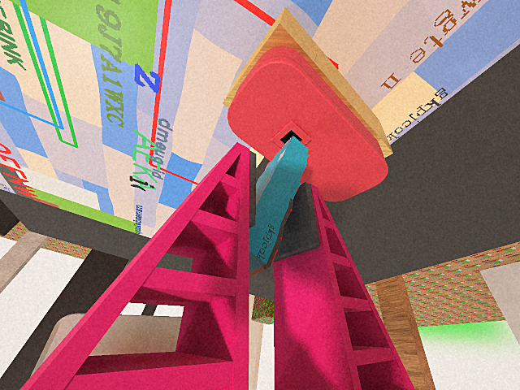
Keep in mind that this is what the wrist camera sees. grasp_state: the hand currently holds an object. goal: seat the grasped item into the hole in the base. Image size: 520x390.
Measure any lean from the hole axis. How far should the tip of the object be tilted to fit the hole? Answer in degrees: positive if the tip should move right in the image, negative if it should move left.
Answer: -10°
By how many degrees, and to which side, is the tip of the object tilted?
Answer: 10° to the right
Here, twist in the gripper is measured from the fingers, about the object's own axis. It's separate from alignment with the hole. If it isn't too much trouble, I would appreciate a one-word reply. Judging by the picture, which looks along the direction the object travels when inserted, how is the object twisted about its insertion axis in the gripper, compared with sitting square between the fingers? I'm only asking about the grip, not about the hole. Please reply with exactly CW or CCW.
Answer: CCW
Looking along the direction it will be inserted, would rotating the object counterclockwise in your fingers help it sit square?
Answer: No
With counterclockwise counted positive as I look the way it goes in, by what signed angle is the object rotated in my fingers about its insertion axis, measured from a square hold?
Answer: 7°
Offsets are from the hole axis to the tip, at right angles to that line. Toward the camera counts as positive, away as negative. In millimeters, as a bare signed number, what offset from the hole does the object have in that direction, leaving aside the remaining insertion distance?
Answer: 4.4
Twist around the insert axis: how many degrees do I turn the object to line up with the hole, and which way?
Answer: 7°, clockwise
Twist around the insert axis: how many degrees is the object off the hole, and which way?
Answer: 7°, counterclockwise
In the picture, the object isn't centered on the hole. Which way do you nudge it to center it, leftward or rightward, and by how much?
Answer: Leftward, 1.1 mm
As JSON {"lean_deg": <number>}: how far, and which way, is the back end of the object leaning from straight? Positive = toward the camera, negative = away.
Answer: {"lean_deg": 11}
